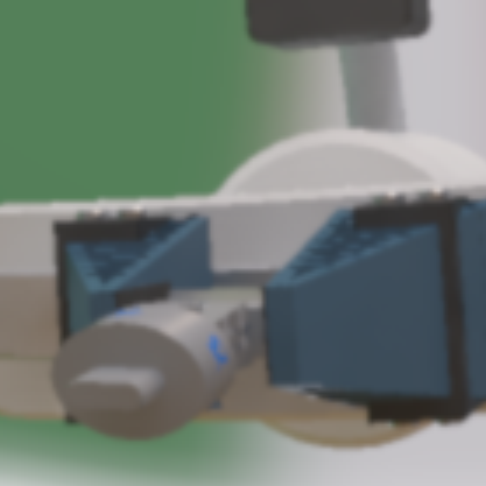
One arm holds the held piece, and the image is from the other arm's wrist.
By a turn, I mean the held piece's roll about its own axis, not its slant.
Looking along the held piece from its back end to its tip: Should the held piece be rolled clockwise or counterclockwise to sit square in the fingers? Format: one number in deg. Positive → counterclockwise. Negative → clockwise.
0
